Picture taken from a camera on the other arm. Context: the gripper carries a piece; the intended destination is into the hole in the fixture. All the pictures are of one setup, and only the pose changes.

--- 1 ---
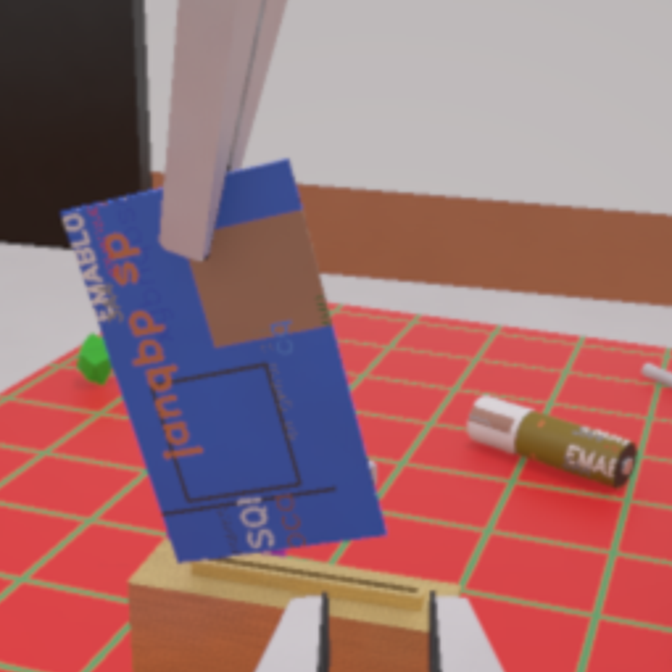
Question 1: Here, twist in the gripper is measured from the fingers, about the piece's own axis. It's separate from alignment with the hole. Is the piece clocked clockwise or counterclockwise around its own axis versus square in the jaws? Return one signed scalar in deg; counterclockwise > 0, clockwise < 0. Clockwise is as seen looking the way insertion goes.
+1
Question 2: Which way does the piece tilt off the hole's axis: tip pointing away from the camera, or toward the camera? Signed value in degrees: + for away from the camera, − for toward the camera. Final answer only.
-7
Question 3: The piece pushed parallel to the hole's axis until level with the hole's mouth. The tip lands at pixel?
(279, 587)
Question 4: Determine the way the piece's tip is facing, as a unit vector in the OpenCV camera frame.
[0.24, 0.91, 0.35]

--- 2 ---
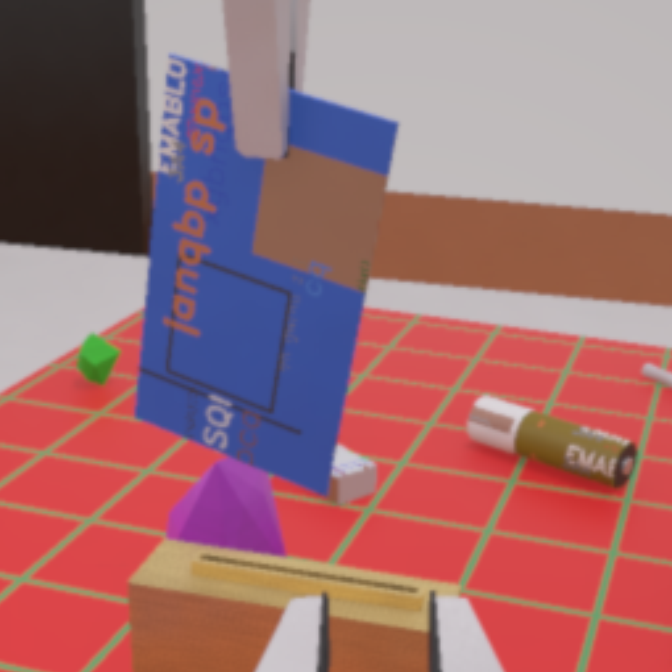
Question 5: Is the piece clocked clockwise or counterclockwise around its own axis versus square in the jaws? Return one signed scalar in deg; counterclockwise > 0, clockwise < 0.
-12
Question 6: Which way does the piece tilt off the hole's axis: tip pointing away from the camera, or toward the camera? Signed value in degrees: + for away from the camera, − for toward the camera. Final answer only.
+4
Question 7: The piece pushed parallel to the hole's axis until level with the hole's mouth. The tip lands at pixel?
(229, 560)
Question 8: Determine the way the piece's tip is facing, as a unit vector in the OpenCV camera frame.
[-0.19, 0.85, 0.50]

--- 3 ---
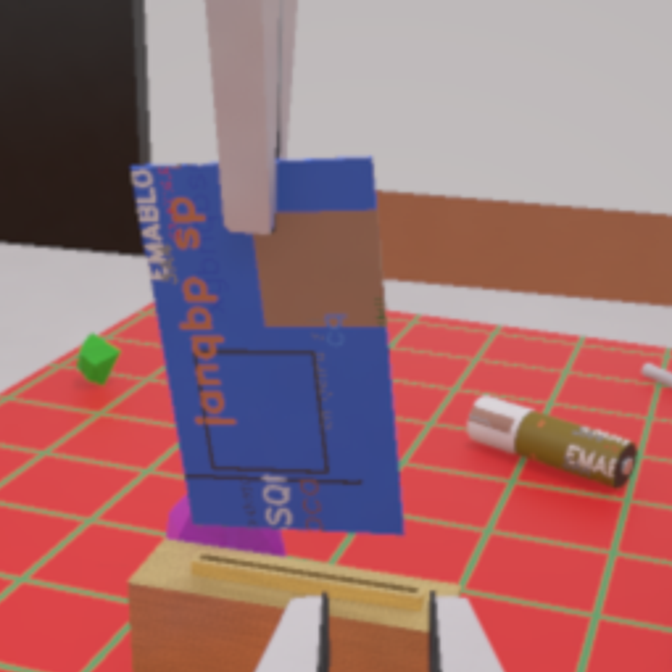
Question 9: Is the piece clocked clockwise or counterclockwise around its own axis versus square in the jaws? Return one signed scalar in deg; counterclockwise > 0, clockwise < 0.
-6
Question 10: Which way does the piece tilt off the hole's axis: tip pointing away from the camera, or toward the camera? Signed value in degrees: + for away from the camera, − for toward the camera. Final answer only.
-1
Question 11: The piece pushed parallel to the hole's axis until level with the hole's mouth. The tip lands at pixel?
(295, 578)
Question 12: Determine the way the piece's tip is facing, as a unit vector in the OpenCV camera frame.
[0.09, 0.90, 0.44]

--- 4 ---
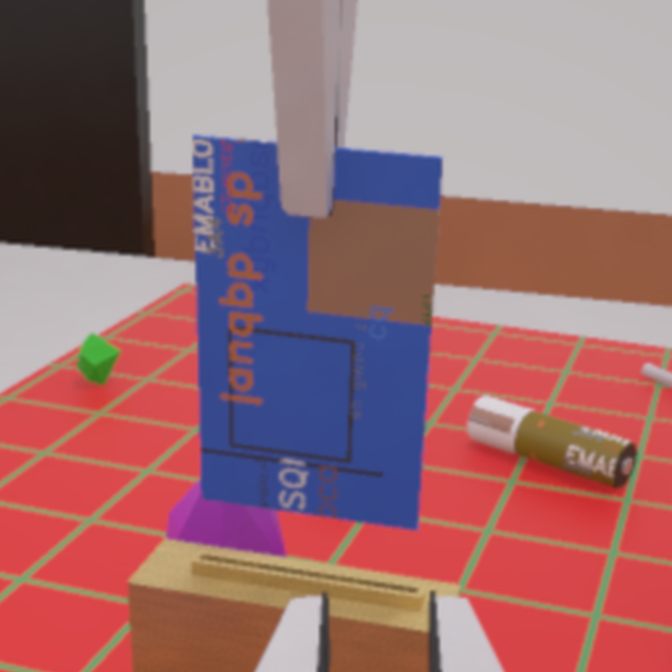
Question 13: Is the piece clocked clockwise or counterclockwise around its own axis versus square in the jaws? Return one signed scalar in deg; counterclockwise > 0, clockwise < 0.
0
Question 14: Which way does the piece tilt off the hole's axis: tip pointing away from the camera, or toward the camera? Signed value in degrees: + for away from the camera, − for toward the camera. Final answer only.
0
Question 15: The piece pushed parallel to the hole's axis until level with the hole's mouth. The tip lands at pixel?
(306, 573)
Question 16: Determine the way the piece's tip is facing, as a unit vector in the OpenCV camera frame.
[-0.04, 0.89, 0.46]

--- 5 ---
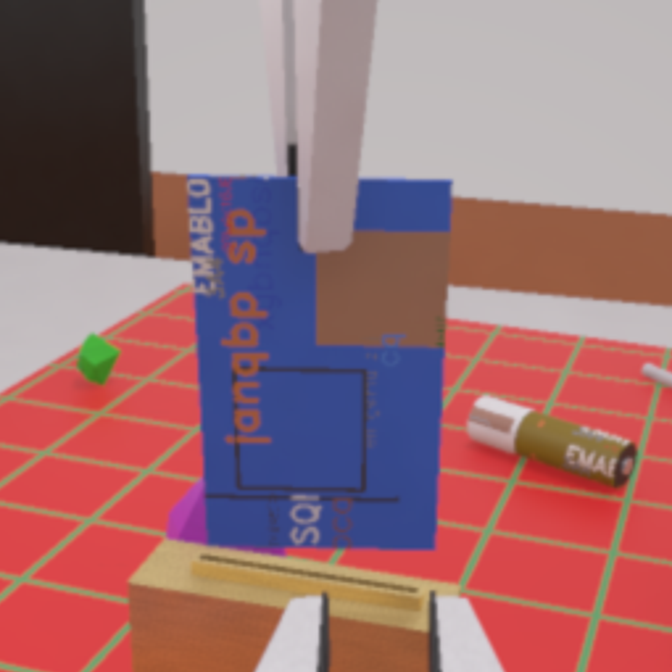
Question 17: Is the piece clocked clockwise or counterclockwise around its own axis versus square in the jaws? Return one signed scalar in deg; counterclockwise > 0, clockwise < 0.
-25
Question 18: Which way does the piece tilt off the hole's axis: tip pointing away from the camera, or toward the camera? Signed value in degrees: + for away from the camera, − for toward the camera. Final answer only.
0
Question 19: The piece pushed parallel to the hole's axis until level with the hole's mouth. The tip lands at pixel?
(320, 590)
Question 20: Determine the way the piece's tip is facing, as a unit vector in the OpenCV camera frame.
[-0.02, 0.89, 0.46]

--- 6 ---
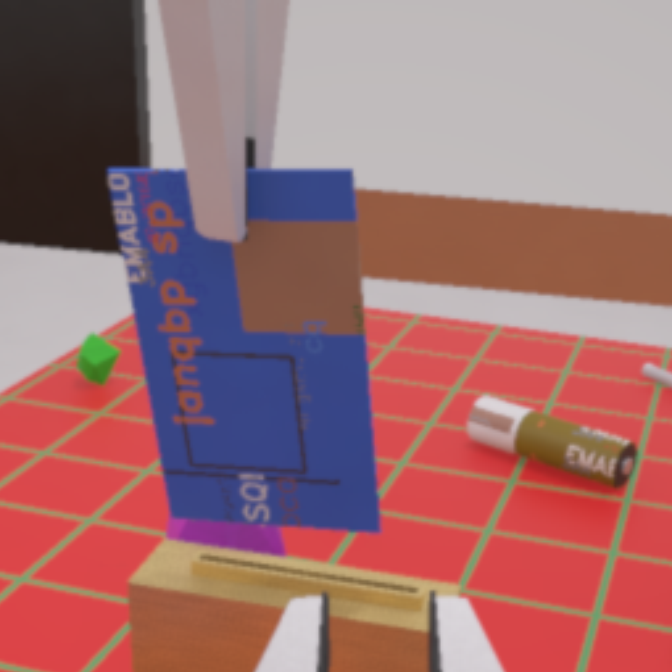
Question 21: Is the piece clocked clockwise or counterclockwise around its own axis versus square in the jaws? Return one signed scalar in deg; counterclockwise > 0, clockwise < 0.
+10
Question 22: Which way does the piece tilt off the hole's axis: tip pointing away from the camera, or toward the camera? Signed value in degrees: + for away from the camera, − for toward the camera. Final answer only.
+3
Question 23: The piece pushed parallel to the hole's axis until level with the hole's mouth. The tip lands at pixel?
(273, 568)
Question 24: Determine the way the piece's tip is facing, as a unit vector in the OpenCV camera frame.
[0.07, 0.86, 0.51]

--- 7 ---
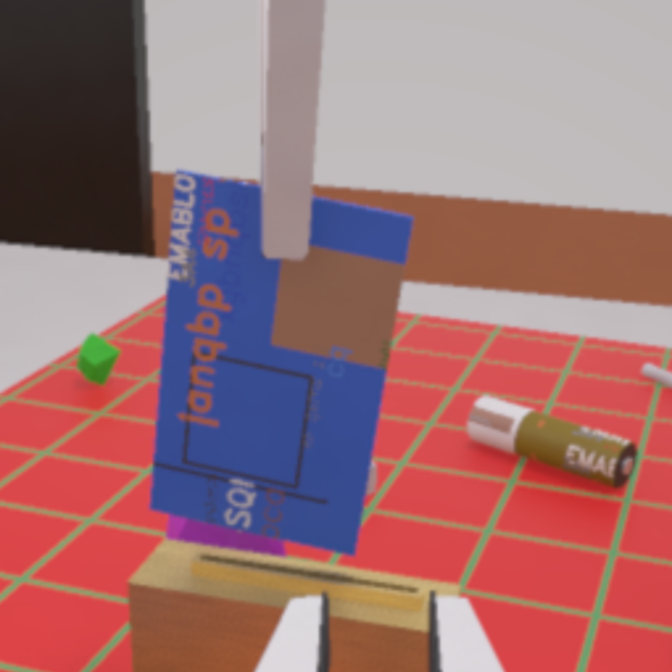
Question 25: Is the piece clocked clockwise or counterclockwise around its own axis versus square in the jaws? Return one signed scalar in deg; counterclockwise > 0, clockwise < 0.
-18
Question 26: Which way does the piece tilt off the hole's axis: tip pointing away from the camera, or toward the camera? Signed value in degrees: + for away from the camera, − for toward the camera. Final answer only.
+1
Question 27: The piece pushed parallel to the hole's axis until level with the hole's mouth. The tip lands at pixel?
(251, 548)
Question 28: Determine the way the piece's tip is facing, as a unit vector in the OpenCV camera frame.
[-0.16, 0.88, 0.46]

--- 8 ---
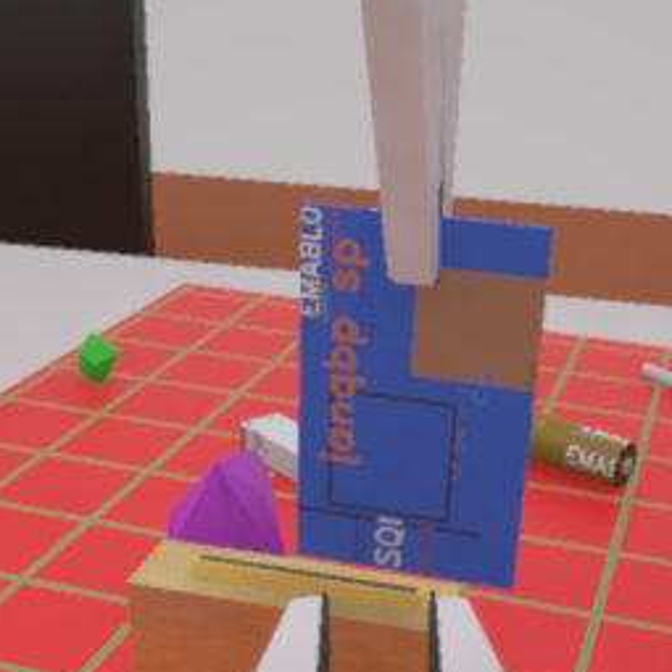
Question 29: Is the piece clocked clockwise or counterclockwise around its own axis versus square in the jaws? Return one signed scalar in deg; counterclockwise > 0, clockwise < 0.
+4
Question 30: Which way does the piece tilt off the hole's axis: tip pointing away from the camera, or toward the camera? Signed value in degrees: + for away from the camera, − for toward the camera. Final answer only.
0
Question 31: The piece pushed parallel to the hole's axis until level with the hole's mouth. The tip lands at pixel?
(402, 586)
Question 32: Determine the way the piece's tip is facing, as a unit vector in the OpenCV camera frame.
[-0.04, 0.89, 0.46]
